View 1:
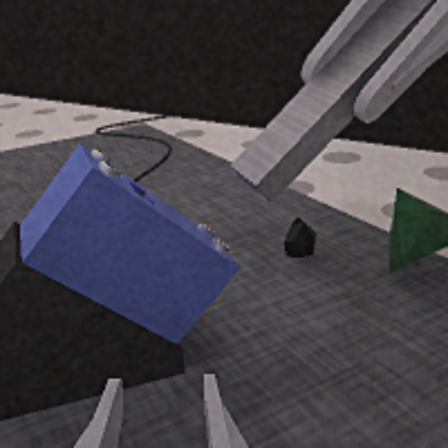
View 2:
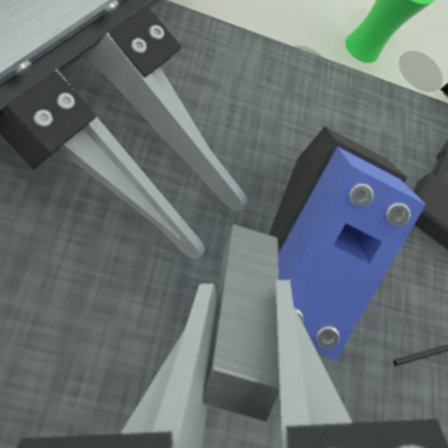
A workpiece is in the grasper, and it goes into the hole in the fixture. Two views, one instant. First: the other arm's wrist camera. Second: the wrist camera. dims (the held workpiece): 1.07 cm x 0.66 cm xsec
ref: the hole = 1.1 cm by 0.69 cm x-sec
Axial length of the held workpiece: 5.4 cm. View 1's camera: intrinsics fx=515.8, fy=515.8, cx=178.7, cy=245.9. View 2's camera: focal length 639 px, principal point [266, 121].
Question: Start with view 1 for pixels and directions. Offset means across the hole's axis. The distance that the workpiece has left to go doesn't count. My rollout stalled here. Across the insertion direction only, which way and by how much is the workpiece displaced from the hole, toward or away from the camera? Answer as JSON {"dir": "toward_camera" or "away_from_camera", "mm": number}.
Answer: {"dir": "toward_camera", "mm": 21.8}
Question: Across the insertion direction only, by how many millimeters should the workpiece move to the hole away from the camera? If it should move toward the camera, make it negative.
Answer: +21.8 mm
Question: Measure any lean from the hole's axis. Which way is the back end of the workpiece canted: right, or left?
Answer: It's canted right.
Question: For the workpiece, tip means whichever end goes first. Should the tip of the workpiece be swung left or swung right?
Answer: It should be swung right.
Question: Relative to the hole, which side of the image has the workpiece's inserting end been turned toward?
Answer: Left
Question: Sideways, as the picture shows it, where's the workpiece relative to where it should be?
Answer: Too far right
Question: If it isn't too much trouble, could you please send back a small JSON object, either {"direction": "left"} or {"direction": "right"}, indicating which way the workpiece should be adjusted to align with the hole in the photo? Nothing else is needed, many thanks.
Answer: {"direction": "left"}
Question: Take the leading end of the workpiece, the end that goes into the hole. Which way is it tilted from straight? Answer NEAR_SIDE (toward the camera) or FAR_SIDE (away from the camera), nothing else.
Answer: NEAR_SIDE
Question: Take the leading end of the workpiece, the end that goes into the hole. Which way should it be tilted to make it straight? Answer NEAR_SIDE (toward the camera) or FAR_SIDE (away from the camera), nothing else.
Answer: FAR_SIDE
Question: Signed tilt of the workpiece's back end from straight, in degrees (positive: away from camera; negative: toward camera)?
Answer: +3.5°
